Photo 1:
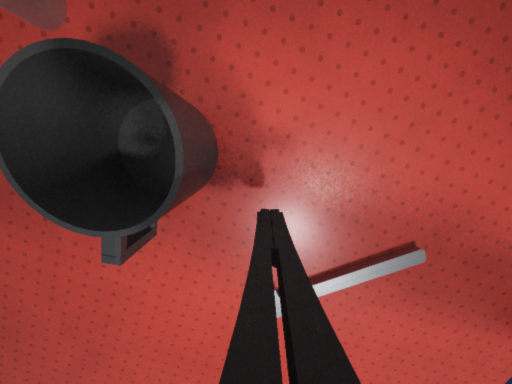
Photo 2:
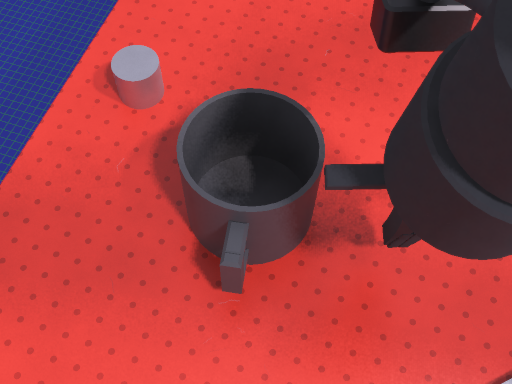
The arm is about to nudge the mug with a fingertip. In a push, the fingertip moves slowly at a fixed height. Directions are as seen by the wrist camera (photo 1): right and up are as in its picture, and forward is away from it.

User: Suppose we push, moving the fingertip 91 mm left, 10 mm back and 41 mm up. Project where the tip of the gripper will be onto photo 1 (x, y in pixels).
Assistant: [129, 156]

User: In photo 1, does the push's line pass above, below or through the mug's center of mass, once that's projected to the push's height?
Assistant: Through it

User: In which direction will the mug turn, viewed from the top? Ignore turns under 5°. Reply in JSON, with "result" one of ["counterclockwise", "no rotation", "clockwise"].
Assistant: {"result": "no rotation"}

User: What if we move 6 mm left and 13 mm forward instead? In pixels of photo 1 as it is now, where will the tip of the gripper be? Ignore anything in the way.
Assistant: [260, 215]

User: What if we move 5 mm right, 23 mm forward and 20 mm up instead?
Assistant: [272, 189]

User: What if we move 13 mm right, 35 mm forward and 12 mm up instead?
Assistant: [280, 198]
